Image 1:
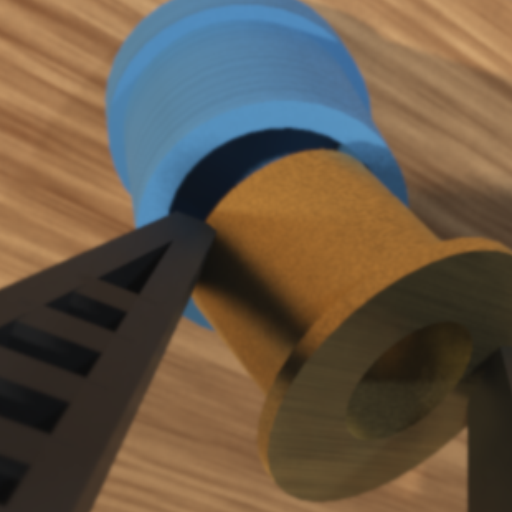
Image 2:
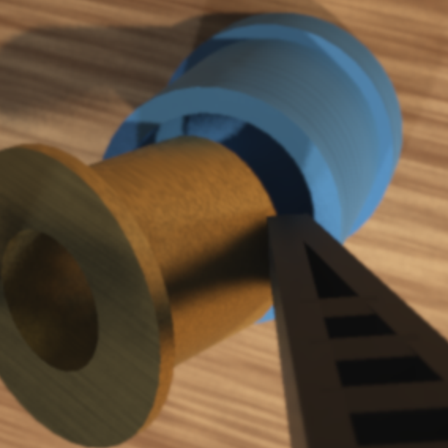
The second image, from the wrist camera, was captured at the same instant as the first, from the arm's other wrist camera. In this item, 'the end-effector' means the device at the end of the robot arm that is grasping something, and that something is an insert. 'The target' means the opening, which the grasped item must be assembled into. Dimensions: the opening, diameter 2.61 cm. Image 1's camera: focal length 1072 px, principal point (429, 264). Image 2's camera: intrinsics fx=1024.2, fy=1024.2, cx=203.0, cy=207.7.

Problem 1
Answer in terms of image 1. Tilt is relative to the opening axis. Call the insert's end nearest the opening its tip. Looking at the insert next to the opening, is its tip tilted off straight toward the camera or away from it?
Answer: Its tip is tilted off toward the camera.

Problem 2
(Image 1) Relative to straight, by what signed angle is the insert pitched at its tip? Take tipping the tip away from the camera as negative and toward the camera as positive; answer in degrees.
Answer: +17°

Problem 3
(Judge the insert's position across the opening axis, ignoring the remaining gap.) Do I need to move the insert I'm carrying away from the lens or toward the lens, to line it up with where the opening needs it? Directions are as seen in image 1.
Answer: I need to move it away from the lens.

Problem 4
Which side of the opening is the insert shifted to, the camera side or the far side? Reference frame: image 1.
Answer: The camera side, 0.9 mm.

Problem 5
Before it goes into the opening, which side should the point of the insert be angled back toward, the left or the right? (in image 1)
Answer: It should be angled back toward the right.

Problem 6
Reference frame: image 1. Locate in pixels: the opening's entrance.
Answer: (277, 227)

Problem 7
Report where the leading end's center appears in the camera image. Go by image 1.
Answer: (286, 241)

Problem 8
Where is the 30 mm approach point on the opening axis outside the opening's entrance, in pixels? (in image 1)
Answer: (330, 378)

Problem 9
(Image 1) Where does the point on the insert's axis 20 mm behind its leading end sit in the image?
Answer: (385, 353)

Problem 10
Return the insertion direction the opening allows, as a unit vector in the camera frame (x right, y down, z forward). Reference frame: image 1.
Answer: [-0.29, -0.52, 0.80]

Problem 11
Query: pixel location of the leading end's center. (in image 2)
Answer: (204, 234)

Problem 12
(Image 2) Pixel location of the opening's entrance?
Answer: (214, 211)

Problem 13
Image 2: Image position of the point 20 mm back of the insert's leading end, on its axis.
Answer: (81, 287)

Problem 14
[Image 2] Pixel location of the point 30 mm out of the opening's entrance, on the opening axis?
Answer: (122, 319)

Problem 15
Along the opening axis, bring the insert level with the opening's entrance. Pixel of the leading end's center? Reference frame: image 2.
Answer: (217, 218)

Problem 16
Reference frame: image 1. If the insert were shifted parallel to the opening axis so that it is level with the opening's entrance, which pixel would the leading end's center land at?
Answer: (278, 219)
